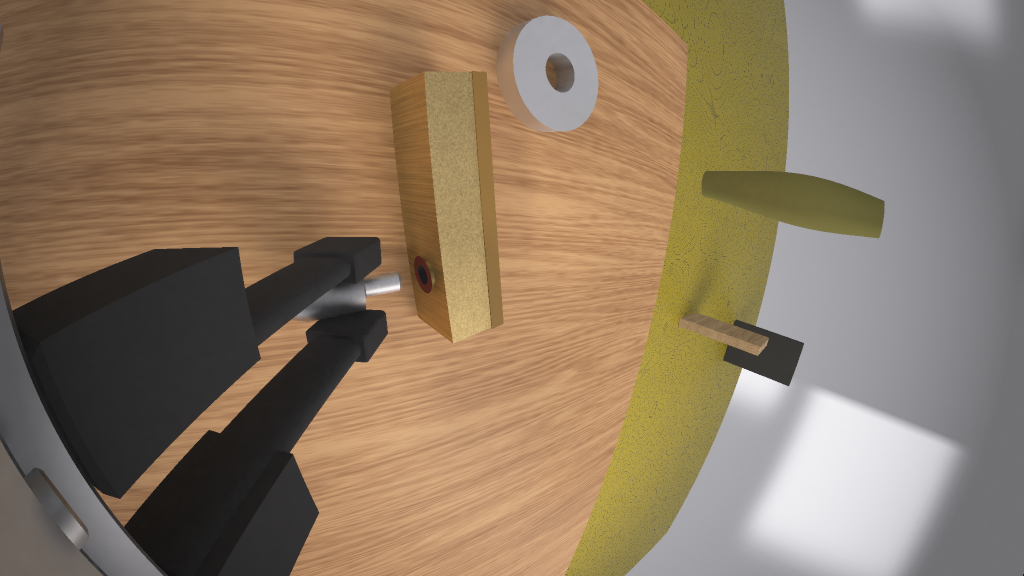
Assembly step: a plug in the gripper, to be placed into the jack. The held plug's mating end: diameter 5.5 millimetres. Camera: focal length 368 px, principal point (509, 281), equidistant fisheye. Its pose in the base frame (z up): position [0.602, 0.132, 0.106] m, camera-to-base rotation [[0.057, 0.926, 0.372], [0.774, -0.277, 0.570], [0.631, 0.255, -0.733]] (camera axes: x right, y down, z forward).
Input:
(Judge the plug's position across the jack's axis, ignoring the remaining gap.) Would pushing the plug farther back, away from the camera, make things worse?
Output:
No
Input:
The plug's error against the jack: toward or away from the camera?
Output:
Toward
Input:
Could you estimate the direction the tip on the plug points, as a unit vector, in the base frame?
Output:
[0.07, 0.99, 0.14]
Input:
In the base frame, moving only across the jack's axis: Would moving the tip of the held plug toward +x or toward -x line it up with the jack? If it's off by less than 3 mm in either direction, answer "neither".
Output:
neither
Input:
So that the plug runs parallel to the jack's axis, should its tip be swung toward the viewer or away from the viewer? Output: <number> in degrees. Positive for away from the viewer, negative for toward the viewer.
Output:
6
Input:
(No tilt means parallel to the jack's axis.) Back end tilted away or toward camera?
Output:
away
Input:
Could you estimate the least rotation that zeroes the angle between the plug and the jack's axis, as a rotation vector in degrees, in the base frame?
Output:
[-8, 0, 4]
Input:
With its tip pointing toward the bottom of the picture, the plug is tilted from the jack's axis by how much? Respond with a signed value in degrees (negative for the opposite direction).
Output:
7
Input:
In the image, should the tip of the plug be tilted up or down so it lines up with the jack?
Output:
up
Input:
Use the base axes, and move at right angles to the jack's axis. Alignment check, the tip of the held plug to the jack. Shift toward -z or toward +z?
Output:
-z
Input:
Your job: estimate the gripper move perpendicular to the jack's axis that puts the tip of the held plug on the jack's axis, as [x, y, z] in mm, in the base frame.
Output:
[1.2, 0.0, -2.1]
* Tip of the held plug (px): (400, 280)
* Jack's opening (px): (422, 274)
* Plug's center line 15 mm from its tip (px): (346, 290)
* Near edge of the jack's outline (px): (426, 273)
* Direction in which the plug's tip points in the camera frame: [0.85, -0.17, 0.49]
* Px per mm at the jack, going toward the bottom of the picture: 3.5
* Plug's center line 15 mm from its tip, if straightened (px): (348, 296)
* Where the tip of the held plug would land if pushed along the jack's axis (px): (425, 272)
